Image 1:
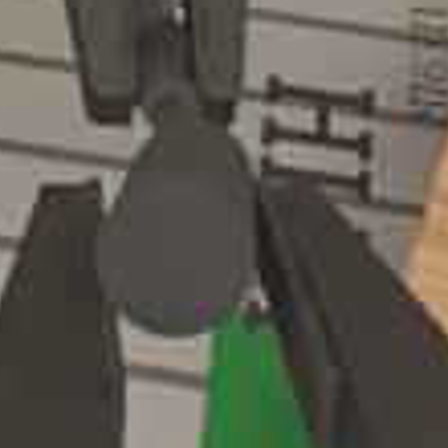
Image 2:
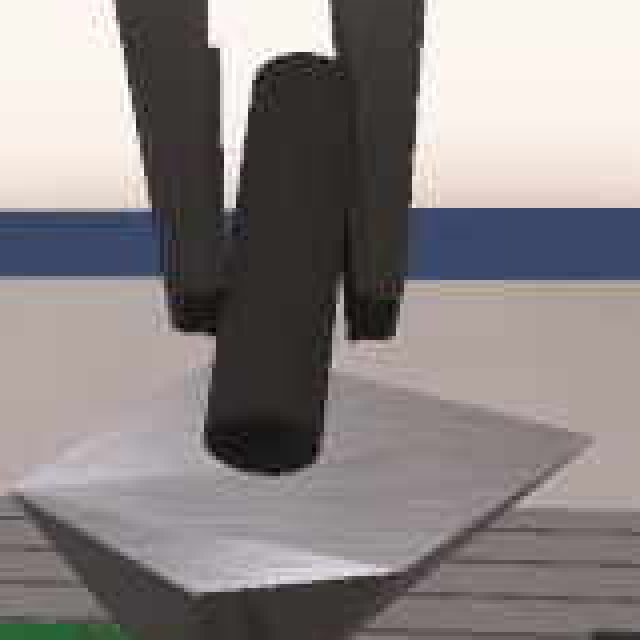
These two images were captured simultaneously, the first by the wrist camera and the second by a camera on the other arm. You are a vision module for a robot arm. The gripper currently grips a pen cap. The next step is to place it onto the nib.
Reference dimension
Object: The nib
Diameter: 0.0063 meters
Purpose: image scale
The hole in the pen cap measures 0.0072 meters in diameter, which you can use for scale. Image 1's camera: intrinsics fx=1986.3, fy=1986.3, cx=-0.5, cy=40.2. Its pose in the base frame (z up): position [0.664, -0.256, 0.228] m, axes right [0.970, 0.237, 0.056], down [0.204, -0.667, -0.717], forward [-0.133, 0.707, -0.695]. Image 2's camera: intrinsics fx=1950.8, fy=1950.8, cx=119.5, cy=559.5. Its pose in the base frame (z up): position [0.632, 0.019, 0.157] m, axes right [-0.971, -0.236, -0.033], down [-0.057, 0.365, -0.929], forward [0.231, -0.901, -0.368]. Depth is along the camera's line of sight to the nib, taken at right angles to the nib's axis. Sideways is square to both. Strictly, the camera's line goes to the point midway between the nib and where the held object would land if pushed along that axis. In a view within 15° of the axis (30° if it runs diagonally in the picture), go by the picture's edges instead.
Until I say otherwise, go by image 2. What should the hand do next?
Tilt the pen cap's back end 12 deg to the left and 10 deg away from the viewer, pivoting on its leading end. Shift the pen cap 2.2 mm to the left and 1.4 mm away from the viewer. Then push it straight on.
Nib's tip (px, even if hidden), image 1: (187, 141)
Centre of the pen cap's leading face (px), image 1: (192, 180)
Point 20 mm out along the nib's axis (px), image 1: (223, 215)
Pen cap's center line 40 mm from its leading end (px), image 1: (175, 256)
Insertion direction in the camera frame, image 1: [-0.06, -0.26, 0.97]
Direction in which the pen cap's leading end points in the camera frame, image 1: [0.12, -0.05, 0.99]
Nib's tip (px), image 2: (254, 604)
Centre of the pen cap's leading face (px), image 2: (261, 446)
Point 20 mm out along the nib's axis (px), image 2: (234, 427)
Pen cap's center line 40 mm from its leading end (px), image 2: (304, 94)
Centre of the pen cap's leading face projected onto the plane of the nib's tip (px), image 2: (280, 591)
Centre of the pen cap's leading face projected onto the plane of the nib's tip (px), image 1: (166, 124)
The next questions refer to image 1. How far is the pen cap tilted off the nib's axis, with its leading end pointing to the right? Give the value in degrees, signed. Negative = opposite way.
4
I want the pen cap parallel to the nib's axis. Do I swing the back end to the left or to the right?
Right
